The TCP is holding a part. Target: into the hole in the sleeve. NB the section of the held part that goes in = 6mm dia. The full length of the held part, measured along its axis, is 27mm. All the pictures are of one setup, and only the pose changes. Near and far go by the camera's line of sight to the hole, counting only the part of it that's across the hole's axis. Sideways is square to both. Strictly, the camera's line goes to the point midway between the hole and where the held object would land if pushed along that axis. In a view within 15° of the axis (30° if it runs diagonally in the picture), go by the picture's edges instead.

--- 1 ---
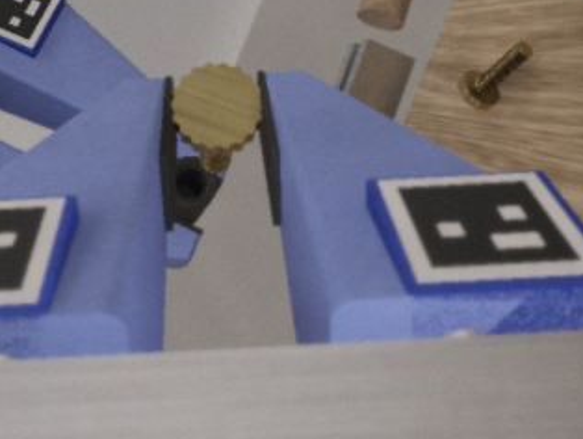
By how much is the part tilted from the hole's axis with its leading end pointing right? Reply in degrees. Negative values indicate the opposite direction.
+9
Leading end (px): (215, 158)
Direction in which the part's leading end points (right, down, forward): [0.00, 0.40, 0.92]

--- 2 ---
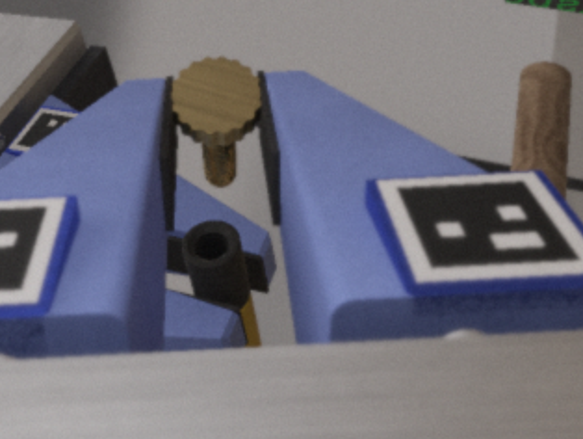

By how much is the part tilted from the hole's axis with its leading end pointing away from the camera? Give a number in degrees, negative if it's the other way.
+18

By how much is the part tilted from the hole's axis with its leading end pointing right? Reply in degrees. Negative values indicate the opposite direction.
-4
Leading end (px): (220, 173)
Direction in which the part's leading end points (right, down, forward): [0.04, 0.56, 0.83]

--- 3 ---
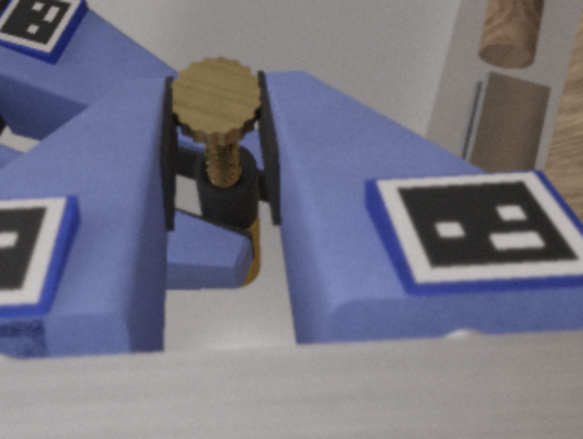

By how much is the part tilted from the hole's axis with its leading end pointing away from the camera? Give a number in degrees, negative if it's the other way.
0

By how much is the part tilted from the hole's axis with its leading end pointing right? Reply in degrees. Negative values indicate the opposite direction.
0
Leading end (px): (224, 173)
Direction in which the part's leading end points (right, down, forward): [0.07, 0.56, 0.83]
